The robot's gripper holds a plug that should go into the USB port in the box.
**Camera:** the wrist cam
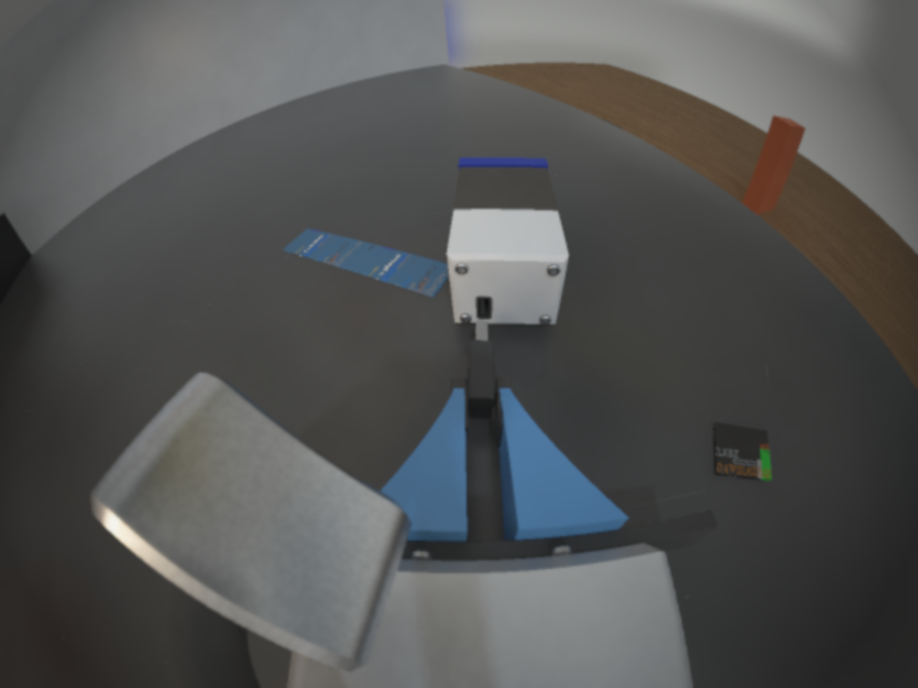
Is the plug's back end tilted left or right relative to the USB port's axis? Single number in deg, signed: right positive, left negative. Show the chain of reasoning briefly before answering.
Tip at (481, 329)
30 mm back along its center line: (480, 393)
If it were straight, that would be at (478, 393)
The difference has a component of 2.5 px right
At about 2.73 px/mm, that's 2.5 / 2.73 = 0.9 mm
Its back end leans asin(0.9 / 30) = 2° that way, so its tip points left
Final answer: 2
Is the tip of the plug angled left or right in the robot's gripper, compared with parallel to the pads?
right
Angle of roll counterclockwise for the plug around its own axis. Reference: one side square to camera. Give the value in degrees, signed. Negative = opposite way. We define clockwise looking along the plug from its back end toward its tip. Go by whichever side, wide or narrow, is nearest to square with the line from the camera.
-3
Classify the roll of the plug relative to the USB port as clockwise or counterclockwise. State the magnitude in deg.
clockwise, 4 degrees
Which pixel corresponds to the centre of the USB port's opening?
(484, 308)
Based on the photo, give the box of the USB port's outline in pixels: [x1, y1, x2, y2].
[477, 297, 489, 317]
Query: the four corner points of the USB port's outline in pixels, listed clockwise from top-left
(477, 297), (489, 298), (489, 317), (478, 317)
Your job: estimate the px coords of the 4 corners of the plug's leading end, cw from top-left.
(476, 320), (487, 320), (485, 338), (475, 338)
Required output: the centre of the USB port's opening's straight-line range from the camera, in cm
15.7 cm
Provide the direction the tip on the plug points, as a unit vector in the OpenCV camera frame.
[0.04, -0.80, 0.60]
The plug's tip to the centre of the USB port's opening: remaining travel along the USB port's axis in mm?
11.2 mm
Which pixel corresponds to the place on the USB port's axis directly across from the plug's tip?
(483, 328)
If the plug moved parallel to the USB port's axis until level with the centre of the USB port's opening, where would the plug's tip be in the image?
(482, 309)
